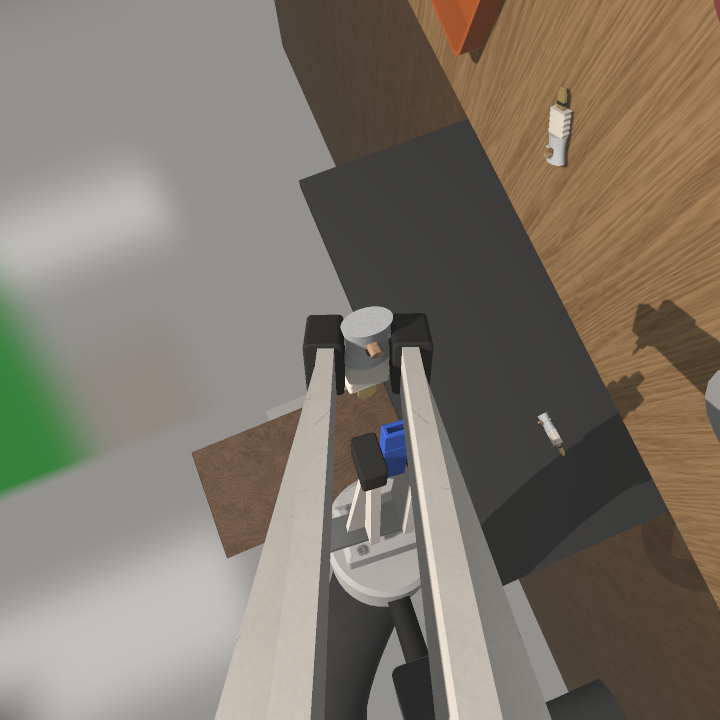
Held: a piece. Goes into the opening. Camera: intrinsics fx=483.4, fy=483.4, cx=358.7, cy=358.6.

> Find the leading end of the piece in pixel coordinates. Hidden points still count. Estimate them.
(366, 397)
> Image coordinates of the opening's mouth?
(396, 428)
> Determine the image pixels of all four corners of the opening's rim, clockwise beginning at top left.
(386, 428), (404, 422), (406, 428), (388, 433)
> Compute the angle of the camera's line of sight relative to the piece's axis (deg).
27.7°
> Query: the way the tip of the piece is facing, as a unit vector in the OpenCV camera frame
[0.01, 0.53, 0.85]
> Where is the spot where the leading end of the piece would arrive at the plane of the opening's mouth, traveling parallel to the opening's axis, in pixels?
(366, 413)
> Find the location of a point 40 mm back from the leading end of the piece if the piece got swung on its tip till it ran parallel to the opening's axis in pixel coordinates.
(366, 322)
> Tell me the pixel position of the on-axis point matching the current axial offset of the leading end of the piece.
(398, 412)
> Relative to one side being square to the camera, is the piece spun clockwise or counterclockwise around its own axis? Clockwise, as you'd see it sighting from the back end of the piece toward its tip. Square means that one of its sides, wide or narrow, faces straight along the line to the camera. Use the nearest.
Counterclockwise
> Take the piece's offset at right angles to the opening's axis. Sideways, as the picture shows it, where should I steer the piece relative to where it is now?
Further right
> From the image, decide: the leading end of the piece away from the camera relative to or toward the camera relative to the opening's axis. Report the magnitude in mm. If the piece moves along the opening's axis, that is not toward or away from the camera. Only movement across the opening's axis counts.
Away, 4.7 mm
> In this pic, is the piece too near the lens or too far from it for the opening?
Too far
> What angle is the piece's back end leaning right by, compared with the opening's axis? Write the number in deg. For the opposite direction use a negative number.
0.1
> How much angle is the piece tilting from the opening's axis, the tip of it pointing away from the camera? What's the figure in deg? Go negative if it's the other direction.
-0.1
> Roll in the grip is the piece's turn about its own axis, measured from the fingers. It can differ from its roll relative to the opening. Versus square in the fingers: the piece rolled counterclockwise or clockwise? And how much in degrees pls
Counterclockwise, 21.9°
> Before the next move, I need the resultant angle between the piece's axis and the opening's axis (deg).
0.1°
